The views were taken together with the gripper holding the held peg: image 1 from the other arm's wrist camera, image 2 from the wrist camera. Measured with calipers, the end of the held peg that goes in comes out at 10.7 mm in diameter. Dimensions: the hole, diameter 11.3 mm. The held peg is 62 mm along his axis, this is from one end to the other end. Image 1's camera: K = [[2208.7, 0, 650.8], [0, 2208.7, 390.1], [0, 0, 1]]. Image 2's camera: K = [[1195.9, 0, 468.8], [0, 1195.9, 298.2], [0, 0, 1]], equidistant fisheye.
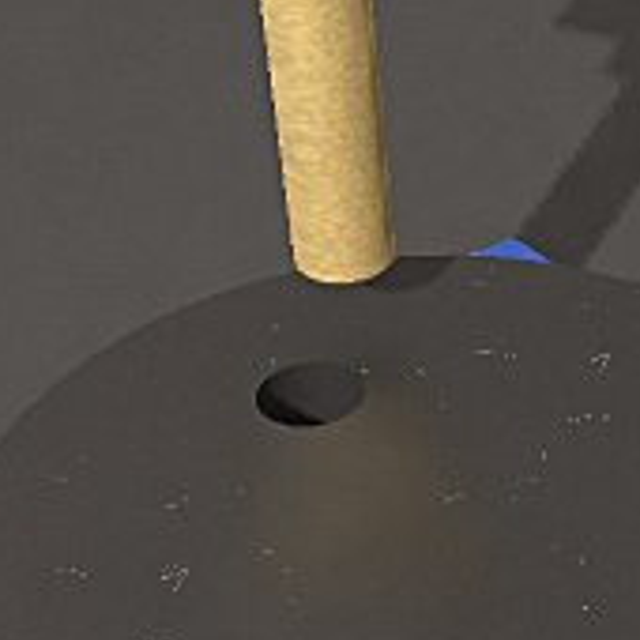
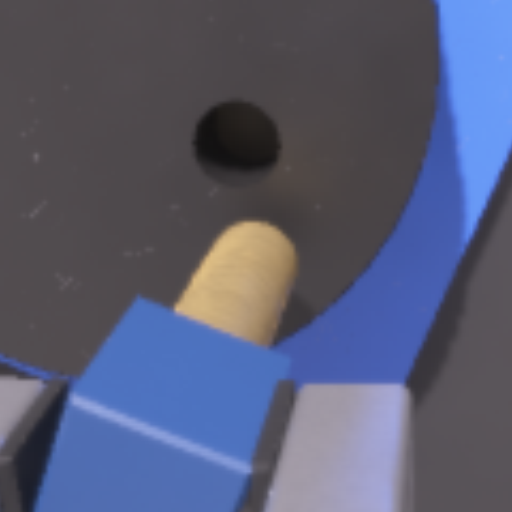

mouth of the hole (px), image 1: (310, 393)
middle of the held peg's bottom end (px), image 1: (346, 260)
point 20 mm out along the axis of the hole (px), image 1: (289, 229)
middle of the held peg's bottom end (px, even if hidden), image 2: (255, 262)
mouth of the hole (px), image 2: (236, 144)
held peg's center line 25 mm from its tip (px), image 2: (218, 337)
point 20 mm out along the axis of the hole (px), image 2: (205, 183)
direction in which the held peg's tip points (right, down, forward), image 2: [-0.02, -0.34, 0.94]
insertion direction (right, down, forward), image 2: [-0.02, -0.34, 0.94]
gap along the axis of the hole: 8 mm
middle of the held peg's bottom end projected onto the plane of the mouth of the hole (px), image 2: (264, 243)
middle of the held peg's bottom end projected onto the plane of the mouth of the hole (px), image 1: (352, 321)
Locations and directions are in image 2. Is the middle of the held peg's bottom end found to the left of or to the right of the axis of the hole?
right
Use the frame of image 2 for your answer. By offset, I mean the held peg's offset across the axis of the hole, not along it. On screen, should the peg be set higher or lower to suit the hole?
higher
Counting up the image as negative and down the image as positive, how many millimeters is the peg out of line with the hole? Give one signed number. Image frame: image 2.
+13 mm
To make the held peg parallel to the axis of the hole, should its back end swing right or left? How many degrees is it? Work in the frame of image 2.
0°
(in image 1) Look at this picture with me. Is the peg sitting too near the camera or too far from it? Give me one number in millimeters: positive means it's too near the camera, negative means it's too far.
-12 mm
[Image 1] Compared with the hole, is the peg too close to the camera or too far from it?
Too far
